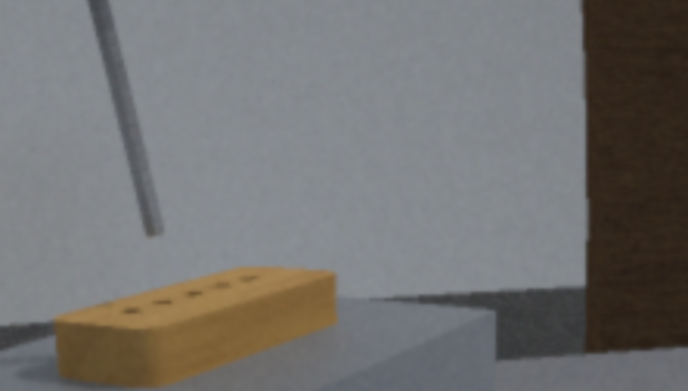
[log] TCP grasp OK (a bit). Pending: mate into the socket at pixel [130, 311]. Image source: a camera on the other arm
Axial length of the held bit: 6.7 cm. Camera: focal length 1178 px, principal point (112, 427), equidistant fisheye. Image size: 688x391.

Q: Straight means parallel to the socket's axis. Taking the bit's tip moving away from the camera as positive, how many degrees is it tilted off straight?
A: 11°

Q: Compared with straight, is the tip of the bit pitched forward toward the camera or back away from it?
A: The tip is pitched back away from the camera.

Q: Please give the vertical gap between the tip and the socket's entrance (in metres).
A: 0.0135

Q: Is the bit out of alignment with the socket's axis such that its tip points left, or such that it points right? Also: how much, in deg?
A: 10° right

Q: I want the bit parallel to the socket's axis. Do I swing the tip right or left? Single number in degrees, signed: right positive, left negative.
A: -10

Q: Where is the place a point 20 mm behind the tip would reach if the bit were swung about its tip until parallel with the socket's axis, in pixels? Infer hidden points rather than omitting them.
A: (148, 129)

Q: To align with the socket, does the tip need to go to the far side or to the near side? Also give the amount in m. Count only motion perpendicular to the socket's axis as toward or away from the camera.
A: Hard to tell from this view: probably between 0.0120 m to the near side and 0.0020 m to the far side. A closer look or another angle would help.

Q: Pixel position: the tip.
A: (155, 233)

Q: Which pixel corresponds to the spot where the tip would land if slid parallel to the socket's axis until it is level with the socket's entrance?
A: (159, 302)

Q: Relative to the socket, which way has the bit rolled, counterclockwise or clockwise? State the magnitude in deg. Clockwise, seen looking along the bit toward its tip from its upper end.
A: Can't tell exactly from this view: probably between 39° clockwise and 27° counterclockwise. A closer look or another angle would help.

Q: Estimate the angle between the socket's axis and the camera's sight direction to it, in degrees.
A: 79

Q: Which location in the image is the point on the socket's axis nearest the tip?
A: (125, 240)
